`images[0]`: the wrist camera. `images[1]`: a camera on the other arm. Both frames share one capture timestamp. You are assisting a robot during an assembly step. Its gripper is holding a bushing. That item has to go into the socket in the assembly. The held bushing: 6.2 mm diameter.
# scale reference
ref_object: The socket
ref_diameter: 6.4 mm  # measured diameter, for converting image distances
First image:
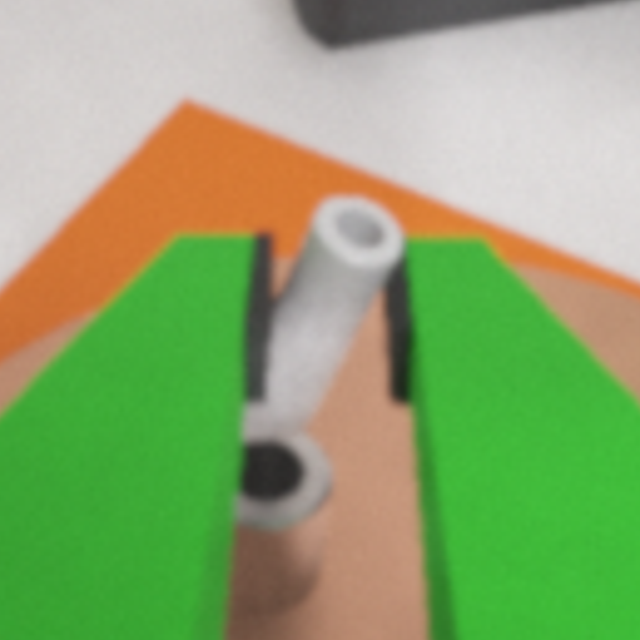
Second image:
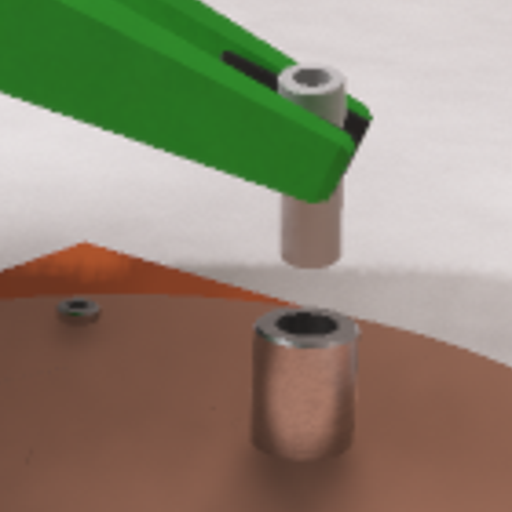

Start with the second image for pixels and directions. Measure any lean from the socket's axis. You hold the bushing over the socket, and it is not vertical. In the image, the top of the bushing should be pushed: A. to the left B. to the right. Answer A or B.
B

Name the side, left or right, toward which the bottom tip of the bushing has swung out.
right

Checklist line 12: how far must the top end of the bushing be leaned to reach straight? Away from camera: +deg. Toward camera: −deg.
14°

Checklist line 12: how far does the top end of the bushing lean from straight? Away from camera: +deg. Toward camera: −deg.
-14°
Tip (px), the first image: [271, 406]
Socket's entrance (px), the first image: [266, 470]
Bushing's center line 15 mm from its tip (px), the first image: [338, 272]
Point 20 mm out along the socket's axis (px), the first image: [282, 292]
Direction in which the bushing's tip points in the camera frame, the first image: [-0.32, 0.65, 0.69]
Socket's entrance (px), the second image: [307, 324]
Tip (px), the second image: [310, 252]
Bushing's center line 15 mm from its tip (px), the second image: [311, 118]
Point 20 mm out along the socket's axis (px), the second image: [316, 133]
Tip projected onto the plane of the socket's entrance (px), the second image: [307, 324]
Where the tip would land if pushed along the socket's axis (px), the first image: [266, 470]
